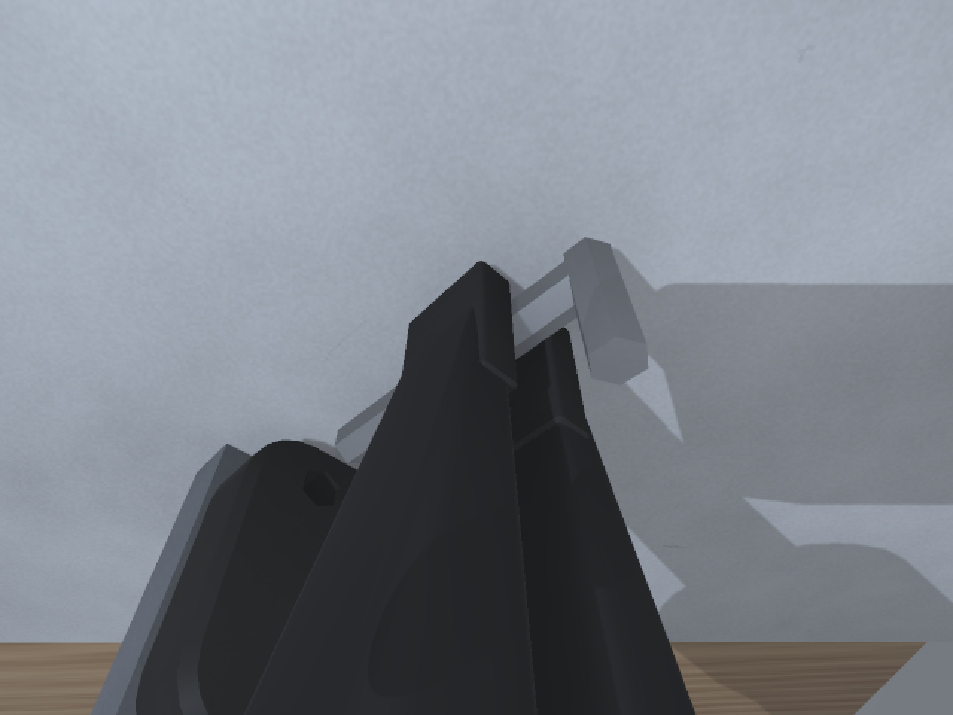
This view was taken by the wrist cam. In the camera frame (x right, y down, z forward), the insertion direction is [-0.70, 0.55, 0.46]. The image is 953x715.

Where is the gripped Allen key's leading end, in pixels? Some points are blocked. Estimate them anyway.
(349, 447)

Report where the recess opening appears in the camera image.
(321, 488)

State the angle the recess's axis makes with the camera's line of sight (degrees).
44

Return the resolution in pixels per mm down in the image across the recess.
5.8

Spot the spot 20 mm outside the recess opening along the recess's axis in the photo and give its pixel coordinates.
(395, 430)

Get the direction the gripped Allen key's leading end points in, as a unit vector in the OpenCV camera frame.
[-0.73, 0.52, 0.44]

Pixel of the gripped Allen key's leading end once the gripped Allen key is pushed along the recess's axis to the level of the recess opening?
(324, 467)

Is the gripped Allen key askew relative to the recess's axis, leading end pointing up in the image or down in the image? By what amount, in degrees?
2° up

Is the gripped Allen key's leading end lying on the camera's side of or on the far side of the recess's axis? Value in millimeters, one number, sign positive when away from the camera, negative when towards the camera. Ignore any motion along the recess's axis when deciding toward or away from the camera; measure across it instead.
3.4

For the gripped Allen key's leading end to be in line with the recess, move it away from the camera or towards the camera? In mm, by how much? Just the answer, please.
3.4 mm towards

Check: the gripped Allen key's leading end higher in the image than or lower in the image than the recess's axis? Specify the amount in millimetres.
2.4 mm higher

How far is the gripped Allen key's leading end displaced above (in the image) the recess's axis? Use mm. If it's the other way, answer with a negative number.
2.4

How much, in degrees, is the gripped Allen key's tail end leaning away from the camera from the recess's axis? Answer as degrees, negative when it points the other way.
1

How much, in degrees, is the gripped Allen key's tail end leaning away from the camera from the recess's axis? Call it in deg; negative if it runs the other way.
1

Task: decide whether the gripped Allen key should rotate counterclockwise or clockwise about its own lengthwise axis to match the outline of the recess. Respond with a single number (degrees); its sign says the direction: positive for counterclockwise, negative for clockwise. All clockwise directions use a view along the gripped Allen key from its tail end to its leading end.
0

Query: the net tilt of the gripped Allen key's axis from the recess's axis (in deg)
3
